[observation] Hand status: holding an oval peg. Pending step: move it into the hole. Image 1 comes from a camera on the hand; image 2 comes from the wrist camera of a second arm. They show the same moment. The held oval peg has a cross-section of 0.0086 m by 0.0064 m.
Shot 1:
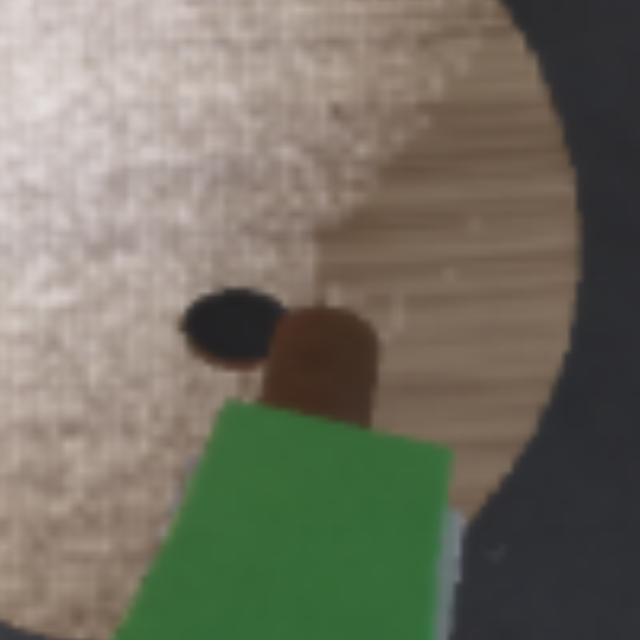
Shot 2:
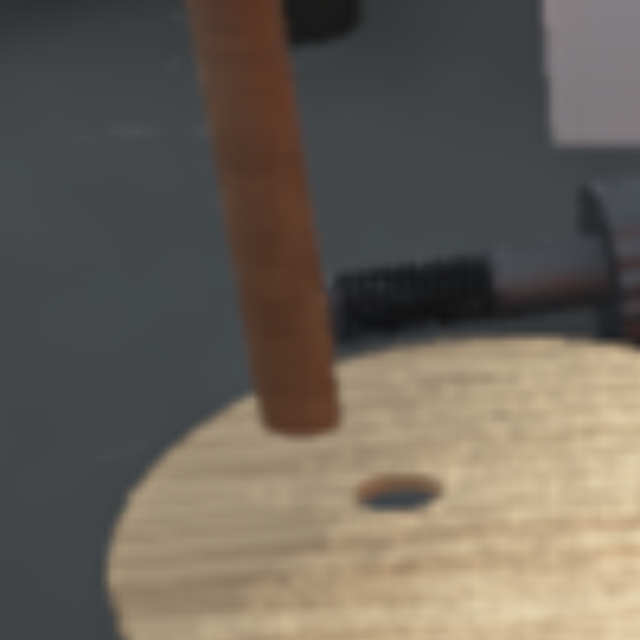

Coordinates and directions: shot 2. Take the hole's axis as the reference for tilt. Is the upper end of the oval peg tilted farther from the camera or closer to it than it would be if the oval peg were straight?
closer

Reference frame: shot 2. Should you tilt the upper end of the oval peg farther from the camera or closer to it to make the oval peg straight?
farther

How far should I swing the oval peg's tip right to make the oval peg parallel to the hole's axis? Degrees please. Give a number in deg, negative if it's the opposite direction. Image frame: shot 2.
-2

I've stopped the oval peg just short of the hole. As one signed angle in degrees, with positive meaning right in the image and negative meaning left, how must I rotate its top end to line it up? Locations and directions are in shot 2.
2°

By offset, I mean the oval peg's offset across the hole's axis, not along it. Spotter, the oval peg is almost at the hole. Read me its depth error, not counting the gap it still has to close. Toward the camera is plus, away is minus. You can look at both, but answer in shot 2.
+2.2 mm

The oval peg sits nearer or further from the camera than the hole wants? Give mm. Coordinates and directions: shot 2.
Nearer, 2.2 mm.

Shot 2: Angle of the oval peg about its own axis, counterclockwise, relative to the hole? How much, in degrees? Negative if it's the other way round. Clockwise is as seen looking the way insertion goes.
-15

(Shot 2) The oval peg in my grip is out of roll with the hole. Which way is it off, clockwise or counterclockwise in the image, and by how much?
Clockwise, by 15°.
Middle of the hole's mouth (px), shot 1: [238, 329]
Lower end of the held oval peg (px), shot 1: [327, 343]
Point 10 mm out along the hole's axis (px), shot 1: [224, 370]
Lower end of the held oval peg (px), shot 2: [301, 419]
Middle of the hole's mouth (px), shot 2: [398, 492]
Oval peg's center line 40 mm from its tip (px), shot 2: [246, 77]
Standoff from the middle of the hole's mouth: 11.7 mm
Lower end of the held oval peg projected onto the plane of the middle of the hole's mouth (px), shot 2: [313, 512]
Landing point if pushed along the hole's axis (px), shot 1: [339, 296]
